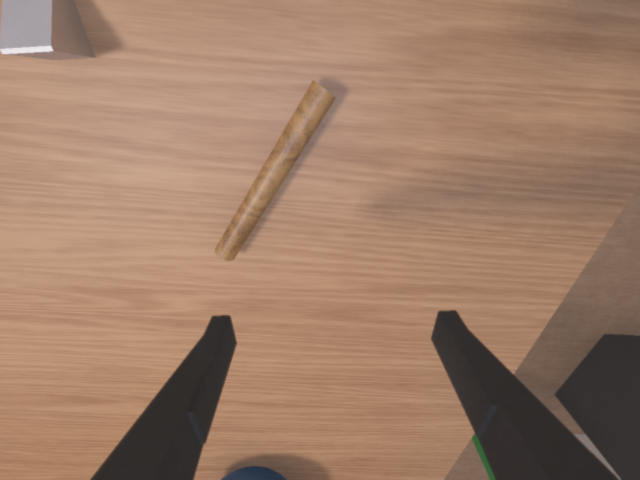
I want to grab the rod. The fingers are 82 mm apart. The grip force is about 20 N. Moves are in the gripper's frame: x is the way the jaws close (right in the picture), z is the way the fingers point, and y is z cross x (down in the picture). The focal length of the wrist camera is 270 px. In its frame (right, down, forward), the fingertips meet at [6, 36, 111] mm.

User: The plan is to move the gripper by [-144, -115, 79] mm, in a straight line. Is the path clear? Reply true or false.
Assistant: true

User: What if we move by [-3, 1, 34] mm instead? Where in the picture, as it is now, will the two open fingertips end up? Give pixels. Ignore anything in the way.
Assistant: [246, 280] and [403, 277]

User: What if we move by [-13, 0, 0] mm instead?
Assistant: [202, 330] and [401, 325]

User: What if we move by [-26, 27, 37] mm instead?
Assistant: [214, 315] and [355, 312]

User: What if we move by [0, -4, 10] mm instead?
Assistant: [238, 304] and [426, 300]

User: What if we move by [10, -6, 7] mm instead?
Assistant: [259, 306] and [452, 302]

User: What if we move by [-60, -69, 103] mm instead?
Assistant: [163, 124] and [295, 122]

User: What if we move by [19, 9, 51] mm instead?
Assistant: [292, 273] and [430, 270]

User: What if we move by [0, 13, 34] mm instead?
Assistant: [254, 298] and [405, 295]
